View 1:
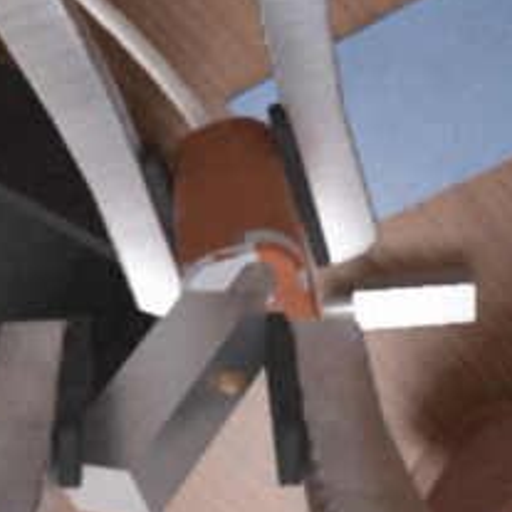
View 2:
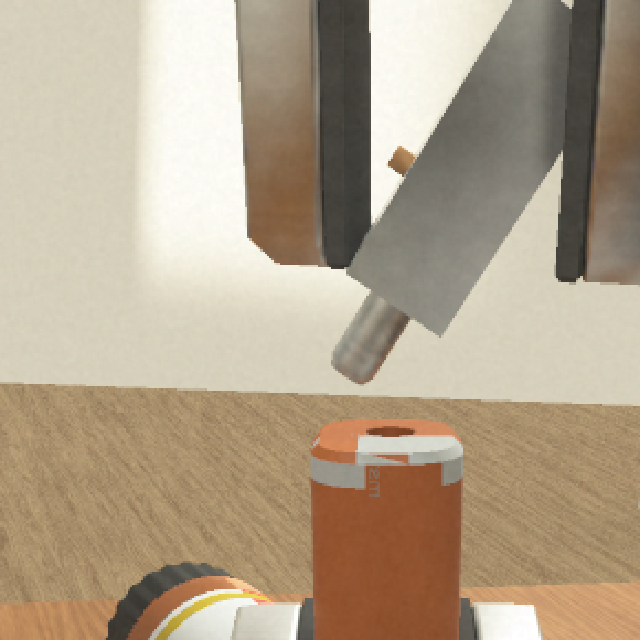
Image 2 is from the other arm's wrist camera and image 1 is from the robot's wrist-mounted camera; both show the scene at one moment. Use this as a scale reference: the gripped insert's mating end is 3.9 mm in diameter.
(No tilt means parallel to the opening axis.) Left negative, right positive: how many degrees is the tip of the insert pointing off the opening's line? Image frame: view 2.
-33°

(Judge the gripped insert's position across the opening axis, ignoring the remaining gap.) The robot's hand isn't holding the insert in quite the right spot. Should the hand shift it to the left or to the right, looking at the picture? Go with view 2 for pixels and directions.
It should shift it to the right.

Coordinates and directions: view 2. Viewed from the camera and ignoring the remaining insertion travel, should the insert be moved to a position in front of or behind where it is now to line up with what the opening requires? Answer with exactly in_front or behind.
behind

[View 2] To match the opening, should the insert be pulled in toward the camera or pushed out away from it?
Pushed out
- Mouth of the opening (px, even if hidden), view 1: [253, 325]
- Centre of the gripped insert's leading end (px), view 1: [263, 272]
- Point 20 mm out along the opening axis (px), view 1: [270, 444]
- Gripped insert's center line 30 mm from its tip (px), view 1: [104, 487]
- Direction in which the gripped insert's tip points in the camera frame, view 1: [0.50, -0.65, 0.57]
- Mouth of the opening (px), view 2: [390, 431]
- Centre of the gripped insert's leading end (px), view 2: [347, 374]
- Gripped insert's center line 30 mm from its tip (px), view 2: [567, 24]
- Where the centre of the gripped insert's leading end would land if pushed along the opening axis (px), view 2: [348, 456]
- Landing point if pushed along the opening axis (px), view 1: [257, 237]
